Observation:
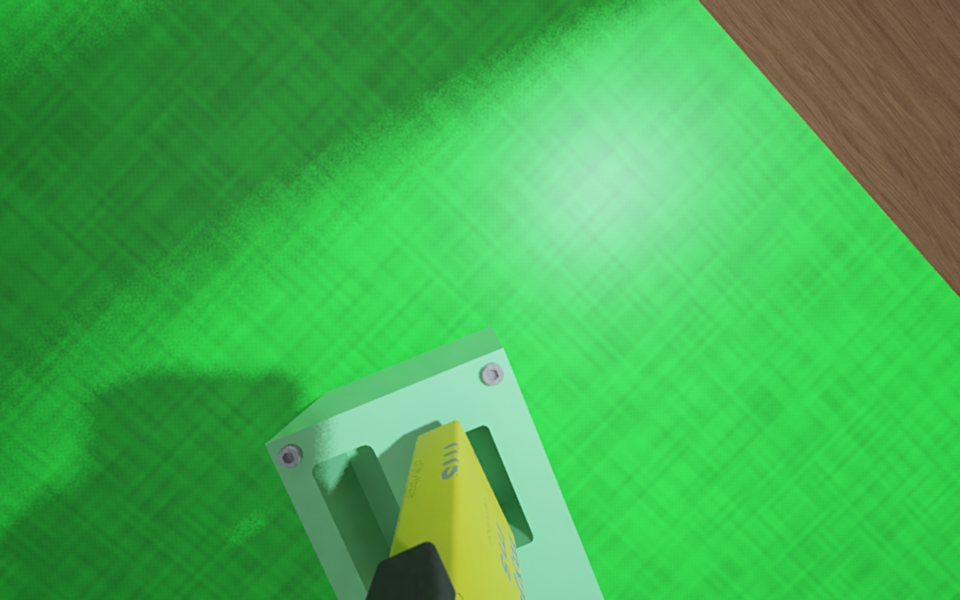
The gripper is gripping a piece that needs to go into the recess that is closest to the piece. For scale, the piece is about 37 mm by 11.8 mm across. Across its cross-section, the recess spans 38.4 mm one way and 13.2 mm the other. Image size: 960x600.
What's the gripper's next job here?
Tilt the piece's rear end 3 degrees nearer to the camera, pivoting on its tip. Move the piece 6 mm to the right and 7 mm further from the camera. Then push it straight in.
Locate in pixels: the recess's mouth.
(490, 491)
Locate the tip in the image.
(466, 489)
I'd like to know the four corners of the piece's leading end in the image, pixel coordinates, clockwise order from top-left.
(415, 437), (458, 418), (515, 539), (474, 557)
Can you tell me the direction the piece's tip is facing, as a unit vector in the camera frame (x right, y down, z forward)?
[-0.06, -0.12, 0.99]
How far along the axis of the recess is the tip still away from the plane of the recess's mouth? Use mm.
10 mm
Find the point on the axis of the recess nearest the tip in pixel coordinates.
(493, 514)
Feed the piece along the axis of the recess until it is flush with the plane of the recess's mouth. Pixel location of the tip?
(466, 468)
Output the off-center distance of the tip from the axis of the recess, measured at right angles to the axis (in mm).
10 mm
